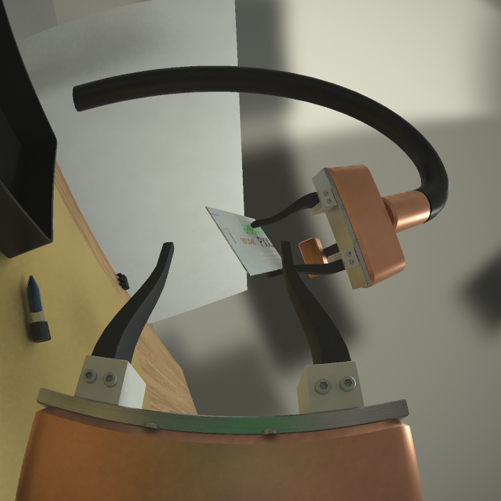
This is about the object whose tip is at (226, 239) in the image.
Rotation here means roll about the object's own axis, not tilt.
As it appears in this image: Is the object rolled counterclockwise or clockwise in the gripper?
counterclockwise
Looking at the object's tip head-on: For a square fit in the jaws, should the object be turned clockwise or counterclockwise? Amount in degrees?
clockwise, 15.6°
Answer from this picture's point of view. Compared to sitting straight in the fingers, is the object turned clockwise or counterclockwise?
counterclockwise
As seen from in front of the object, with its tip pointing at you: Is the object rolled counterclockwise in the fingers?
yes
